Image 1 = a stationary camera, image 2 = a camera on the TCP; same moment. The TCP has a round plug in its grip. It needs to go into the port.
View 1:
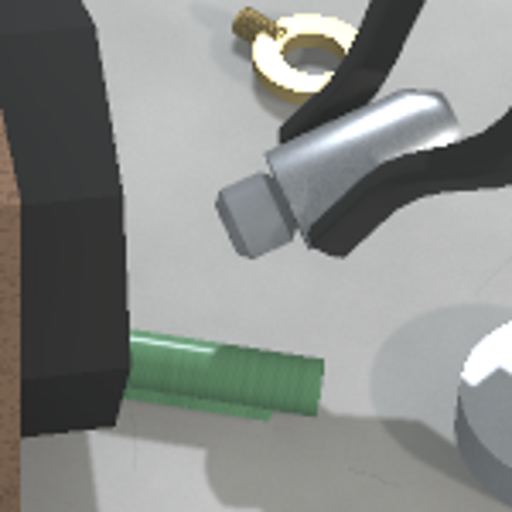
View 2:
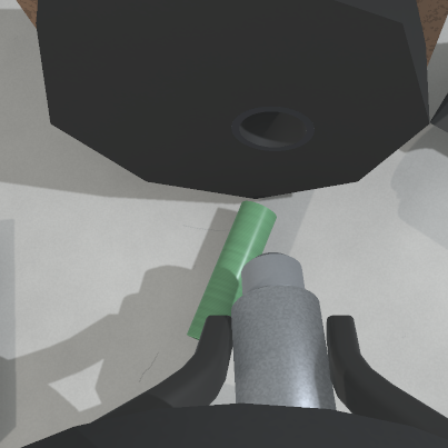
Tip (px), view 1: [225, 229]
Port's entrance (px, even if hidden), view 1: [85, 185]
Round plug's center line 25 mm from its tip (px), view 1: [334, 179]
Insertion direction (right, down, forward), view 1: [-0.98, 0.10, -0.17]
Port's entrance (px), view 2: [273, 130]
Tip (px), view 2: [271, 265]
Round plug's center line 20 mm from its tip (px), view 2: [277, 330]
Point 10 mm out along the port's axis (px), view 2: [272, 168]
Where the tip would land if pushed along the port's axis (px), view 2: [272, 161]
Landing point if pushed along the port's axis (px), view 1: [84, 244]
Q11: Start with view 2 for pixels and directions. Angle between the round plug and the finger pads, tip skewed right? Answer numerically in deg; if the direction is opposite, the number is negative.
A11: -6
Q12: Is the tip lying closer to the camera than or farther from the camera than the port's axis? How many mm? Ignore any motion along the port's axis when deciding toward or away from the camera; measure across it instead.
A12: 16 mm farther
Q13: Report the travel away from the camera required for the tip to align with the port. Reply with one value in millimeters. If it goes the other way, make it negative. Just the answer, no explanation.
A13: -16
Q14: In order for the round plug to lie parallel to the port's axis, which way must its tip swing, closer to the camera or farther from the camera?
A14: Closer
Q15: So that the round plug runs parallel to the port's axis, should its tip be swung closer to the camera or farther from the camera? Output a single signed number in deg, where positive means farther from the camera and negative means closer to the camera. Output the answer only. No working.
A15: -21
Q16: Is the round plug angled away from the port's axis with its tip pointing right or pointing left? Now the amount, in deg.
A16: 5 deg left
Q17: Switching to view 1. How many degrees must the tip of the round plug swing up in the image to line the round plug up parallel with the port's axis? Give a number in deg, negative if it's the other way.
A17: 19
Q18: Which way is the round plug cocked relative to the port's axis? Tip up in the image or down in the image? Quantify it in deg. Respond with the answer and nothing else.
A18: 19 deg down
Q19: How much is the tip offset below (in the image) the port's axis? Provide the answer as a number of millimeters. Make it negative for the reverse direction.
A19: 12
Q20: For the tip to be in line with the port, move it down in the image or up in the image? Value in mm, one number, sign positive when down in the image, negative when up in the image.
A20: -12
